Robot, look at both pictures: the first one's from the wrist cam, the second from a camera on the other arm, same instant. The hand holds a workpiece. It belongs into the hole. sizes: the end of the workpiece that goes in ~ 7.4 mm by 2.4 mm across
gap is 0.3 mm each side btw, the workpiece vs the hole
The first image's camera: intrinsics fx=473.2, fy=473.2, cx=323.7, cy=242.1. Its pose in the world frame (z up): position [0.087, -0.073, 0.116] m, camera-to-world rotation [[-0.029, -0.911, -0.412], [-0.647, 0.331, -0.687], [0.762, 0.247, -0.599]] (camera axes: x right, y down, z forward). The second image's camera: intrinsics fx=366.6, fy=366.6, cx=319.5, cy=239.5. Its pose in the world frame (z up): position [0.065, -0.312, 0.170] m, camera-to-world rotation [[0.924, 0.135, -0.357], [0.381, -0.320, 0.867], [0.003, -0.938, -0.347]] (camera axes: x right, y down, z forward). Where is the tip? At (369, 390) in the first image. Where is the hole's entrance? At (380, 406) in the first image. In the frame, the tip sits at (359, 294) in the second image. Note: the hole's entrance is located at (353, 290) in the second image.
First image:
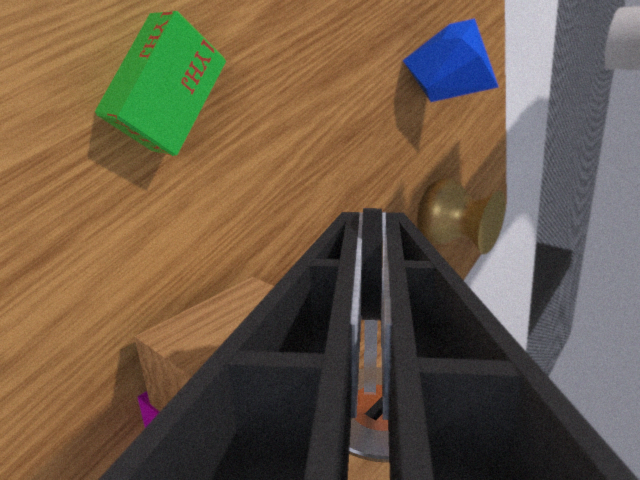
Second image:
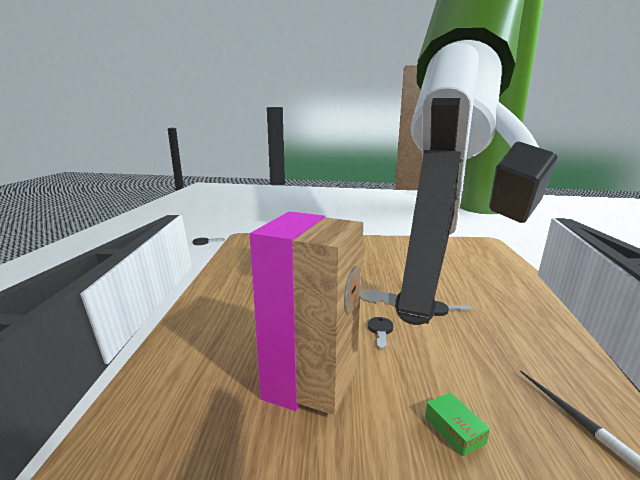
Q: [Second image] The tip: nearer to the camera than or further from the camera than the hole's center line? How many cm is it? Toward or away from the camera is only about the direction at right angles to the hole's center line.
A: 0.17 cm further
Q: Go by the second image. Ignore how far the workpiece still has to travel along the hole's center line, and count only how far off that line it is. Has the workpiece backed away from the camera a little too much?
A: Yes
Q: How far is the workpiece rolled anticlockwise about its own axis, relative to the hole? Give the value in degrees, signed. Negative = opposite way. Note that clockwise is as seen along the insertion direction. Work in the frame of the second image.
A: 35
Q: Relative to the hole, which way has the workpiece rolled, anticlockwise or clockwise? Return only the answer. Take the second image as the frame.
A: Anticlockwise
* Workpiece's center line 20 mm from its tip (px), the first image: (371, 310)
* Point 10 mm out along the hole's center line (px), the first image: (381, 368)
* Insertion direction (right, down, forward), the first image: [0.03, 0.91, 0.41]
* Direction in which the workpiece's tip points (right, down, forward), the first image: [0.03, 0.91, 0.41]
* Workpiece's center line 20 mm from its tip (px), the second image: (395, 301)
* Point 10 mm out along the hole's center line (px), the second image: (371, 293)
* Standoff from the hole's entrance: 0.34 cm
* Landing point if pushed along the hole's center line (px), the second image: (353, 293)
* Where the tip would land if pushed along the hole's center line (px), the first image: (369, 403)
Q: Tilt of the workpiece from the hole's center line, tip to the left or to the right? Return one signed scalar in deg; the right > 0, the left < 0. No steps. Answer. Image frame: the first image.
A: 0
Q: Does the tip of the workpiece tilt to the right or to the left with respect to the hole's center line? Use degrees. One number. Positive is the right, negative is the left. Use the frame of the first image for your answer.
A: 0
